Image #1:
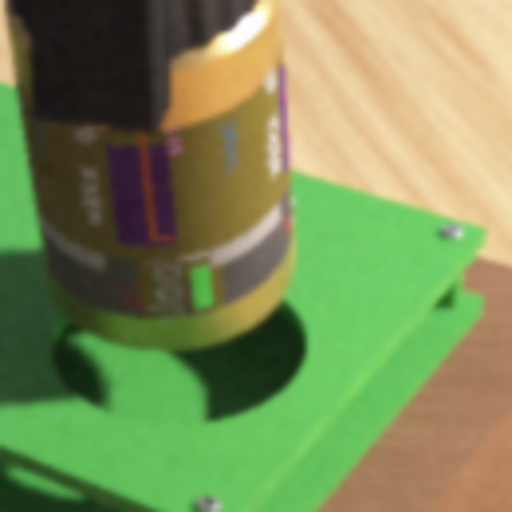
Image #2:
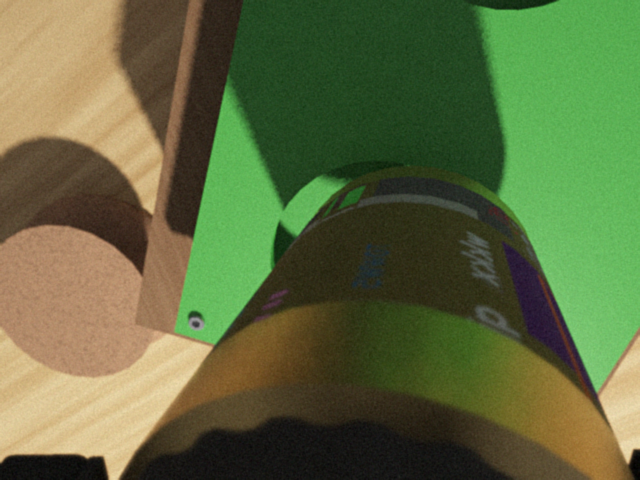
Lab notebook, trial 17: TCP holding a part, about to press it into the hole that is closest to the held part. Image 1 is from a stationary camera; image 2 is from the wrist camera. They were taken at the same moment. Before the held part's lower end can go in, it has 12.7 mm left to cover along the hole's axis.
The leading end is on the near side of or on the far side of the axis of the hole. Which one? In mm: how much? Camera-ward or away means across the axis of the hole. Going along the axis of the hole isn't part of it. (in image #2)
near side, 2 mm

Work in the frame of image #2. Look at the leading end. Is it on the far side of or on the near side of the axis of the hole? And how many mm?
near side, 2 mm

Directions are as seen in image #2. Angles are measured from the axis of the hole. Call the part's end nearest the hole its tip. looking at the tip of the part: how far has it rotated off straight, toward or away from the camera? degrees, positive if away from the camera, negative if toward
+1.6°

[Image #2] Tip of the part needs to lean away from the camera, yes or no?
No

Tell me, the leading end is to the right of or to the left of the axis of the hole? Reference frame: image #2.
right

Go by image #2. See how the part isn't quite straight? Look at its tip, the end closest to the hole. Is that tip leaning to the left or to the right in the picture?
Right

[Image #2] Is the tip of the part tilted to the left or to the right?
The tip is tilted to the right.
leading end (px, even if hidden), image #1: [170, 269]
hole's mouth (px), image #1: [177, 342]
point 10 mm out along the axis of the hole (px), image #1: [176, 303]
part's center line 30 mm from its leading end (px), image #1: [158, 160]
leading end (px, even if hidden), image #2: [411, 277]
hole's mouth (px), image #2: [375, 265]
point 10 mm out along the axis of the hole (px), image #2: [375, 283]
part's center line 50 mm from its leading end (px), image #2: [388, 442]
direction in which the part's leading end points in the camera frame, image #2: [0.23, -0.36, 0.91]
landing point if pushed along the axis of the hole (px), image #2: [407, 254]
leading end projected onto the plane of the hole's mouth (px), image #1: [172, 317]

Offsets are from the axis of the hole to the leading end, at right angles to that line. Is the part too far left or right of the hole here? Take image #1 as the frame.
left

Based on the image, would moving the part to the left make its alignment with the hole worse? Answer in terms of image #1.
Yes
